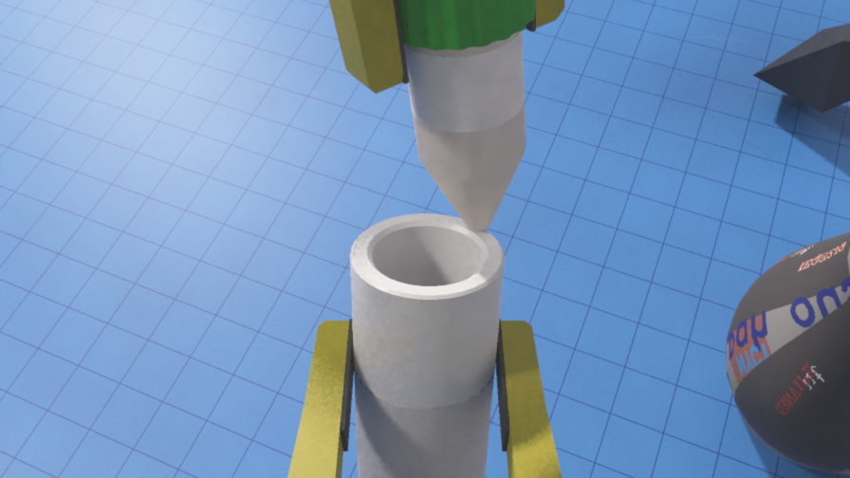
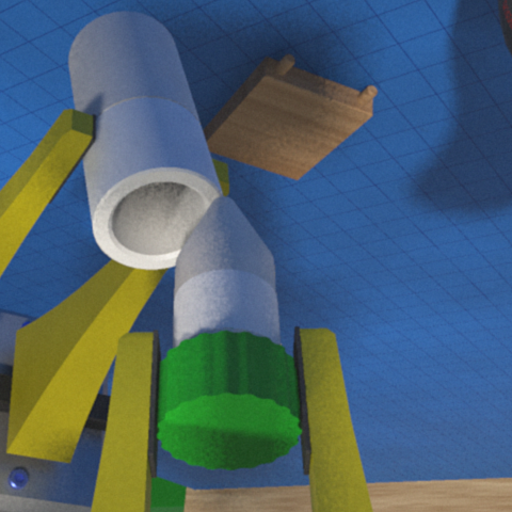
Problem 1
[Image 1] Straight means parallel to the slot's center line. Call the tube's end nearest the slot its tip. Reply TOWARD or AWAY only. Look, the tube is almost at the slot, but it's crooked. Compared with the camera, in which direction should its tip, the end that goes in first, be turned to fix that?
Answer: TOWARD
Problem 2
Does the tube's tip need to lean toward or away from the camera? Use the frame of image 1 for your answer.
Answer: It needs to lean toward the camera.
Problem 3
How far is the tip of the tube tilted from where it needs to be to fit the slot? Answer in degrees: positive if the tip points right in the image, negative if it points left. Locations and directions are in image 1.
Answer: +7°
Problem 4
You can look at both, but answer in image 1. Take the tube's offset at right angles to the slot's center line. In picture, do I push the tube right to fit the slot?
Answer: No
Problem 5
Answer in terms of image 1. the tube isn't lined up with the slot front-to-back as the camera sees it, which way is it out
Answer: back, away from the camera
